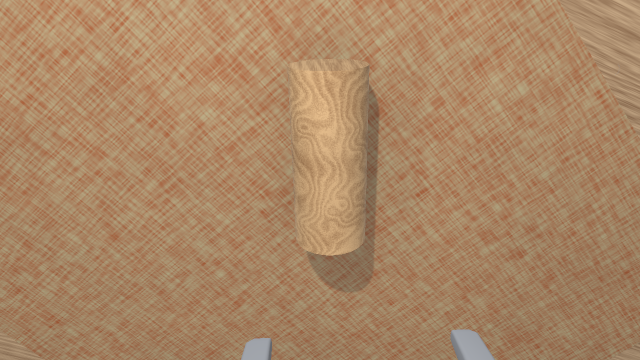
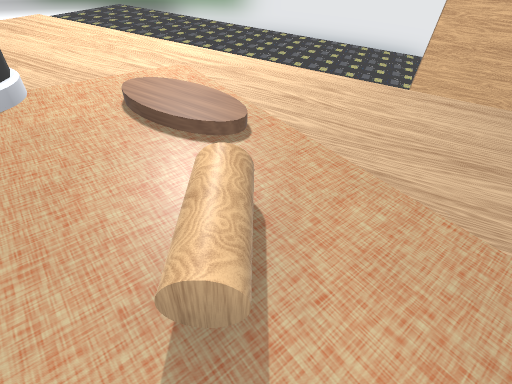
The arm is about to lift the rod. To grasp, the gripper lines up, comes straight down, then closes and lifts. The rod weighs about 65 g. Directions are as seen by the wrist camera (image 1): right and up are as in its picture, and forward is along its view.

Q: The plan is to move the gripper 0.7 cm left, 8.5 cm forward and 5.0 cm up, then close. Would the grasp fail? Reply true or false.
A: true

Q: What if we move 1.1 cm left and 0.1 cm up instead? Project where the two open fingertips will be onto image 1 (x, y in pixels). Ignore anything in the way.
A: [232, 340] and [411, 333]

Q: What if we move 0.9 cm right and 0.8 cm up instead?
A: [305, 313] and [484, 305]

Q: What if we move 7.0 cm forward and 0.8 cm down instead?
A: [290, 299] and [401, 294]
